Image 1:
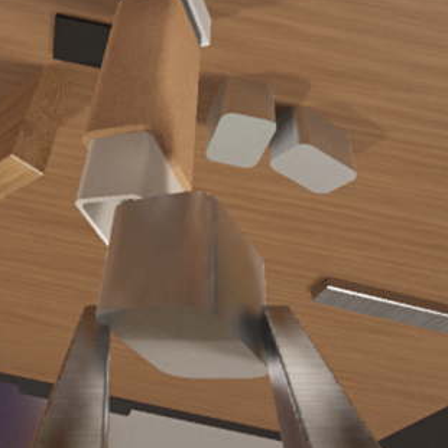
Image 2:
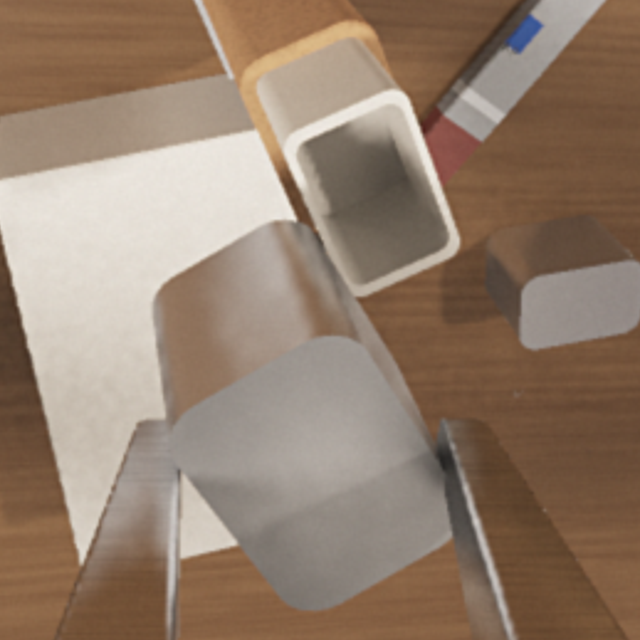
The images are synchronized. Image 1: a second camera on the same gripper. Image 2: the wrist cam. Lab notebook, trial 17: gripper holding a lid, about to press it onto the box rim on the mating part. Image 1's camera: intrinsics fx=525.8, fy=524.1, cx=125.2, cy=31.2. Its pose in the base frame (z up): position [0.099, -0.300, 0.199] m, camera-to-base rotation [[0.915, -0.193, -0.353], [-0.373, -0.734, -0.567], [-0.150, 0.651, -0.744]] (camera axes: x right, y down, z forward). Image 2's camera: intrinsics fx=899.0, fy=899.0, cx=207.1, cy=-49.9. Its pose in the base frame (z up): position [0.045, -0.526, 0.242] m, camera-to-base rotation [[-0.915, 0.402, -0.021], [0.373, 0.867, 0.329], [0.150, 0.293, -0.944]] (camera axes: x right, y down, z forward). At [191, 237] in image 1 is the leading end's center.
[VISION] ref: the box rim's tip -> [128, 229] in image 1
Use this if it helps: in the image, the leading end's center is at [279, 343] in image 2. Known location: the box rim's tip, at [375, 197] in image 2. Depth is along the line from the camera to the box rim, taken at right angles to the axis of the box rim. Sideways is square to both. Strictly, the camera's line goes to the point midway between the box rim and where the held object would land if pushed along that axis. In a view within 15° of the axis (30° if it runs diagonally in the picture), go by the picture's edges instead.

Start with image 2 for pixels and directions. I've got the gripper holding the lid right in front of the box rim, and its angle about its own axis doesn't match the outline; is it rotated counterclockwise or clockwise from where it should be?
It's rotated 7° counterclockwise from where it should be.
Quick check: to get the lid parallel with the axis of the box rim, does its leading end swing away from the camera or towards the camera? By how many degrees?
1 degree towards
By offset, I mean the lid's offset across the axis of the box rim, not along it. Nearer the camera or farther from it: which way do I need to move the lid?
Nearer the camera.
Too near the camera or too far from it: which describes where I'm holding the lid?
Too far from it.
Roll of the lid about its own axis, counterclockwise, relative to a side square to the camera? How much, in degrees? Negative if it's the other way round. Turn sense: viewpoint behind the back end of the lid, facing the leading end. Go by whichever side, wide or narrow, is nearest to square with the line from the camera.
13
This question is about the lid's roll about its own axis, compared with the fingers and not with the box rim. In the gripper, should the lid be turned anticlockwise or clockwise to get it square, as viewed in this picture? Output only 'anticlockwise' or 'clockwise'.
clockwise
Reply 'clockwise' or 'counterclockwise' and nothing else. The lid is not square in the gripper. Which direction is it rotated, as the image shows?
counterclockwise
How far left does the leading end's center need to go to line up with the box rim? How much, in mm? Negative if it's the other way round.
-23
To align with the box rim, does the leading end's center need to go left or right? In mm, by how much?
23 mm right
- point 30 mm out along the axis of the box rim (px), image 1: [111, 337]
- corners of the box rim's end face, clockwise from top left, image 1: [71, 199], [140, 193], [180, 255], [118, 258]
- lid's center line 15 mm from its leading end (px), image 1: [187, 297]
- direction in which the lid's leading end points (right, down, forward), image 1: [0.15, -0.66, 0.74]
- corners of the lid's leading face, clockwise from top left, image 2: [135, 296], [296, 203], [410, 386], [263, 470]
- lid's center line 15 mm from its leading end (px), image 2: [303, 418]
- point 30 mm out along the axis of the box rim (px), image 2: [449, 323]
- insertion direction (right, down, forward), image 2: [-0.15, -0.29, 0.94]
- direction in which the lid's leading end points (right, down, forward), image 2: [-0.15, -0.28, 0.95]
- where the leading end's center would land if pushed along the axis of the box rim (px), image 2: [266, 302]
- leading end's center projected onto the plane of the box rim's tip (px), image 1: [193, 204]
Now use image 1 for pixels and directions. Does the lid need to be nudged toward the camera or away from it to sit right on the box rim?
Away from it
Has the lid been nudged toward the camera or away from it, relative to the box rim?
Toward it
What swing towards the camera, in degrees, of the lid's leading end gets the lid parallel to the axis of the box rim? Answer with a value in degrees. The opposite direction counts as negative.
-1
